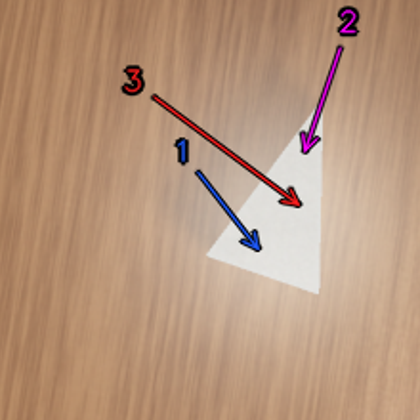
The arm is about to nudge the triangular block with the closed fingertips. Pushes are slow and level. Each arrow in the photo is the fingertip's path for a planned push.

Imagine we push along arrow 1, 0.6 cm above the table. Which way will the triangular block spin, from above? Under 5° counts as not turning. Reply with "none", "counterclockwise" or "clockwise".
counterclockwise
